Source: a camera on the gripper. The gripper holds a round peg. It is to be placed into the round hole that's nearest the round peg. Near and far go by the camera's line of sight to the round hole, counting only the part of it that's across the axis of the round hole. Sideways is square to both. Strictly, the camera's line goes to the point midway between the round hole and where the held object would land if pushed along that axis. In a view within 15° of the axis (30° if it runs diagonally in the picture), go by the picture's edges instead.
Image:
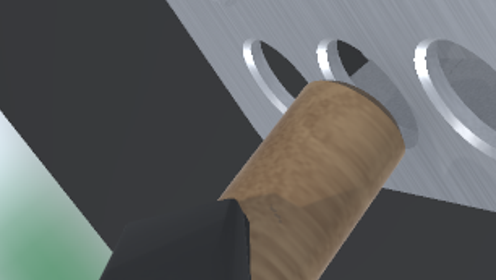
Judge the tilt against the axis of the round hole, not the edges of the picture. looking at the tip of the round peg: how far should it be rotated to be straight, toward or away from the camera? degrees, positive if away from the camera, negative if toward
-7°
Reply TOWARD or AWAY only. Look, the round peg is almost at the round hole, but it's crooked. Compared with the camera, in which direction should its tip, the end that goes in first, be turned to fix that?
TOWARD
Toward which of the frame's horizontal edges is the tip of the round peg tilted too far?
Toward the top edge
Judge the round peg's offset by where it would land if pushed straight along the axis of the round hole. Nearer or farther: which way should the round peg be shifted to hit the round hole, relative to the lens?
Farther
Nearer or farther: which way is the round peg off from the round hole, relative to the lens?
Nearer
